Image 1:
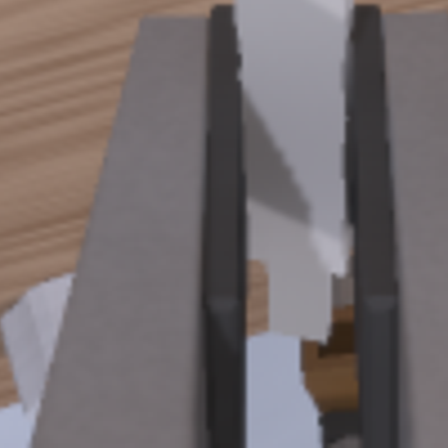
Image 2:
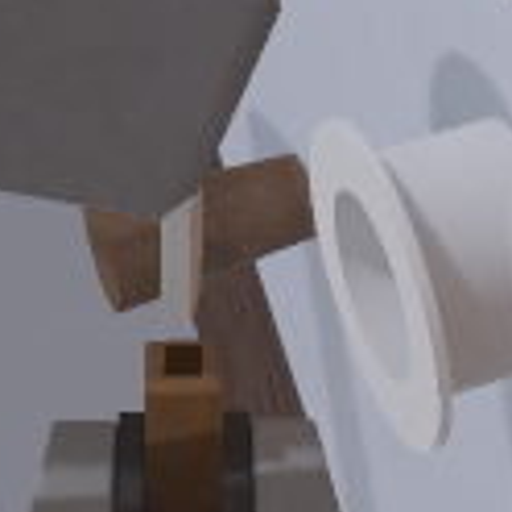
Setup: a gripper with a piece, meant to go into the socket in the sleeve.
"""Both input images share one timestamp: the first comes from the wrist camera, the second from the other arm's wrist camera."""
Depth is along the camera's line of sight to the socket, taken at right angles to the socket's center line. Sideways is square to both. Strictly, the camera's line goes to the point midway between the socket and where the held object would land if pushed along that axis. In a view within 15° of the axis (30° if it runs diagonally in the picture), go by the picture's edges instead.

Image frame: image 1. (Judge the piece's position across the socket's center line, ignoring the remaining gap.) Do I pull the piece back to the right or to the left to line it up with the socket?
right

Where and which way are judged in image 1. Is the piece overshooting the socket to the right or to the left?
left

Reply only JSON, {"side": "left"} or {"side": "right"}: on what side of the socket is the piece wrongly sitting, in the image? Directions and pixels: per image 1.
{"side": "left"}

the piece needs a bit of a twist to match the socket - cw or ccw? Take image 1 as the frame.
ccw

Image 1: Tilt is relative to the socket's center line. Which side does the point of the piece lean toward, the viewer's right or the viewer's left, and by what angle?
The viewer's left, 12°

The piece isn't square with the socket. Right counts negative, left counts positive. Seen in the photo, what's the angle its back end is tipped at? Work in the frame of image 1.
-12°

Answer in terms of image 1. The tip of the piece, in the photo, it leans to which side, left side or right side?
left

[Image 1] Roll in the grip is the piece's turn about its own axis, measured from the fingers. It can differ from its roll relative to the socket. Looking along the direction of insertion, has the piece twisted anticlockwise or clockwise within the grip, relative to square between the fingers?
clockwise

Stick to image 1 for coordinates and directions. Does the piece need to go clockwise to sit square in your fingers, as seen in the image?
No
